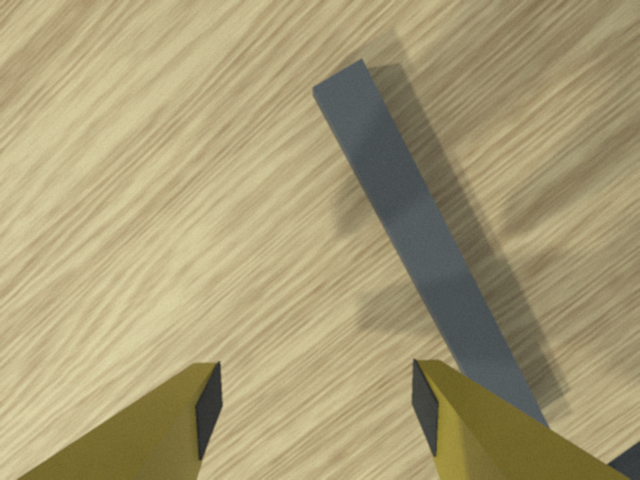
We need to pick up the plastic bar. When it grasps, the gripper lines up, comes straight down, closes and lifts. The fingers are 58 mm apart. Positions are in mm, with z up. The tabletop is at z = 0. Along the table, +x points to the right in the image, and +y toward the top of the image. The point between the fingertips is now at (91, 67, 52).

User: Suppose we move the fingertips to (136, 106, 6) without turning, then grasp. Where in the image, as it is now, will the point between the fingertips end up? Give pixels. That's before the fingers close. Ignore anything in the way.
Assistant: (428, 231)

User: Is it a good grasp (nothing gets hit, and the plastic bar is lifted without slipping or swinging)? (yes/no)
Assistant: yes

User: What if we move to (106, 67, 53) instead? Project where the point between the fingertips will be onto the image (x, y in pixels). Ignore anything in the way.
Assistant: (368, 383)

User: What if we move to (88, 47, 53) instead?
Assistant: (307, 442)

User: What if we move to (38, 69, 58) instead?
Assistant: (135, 387)
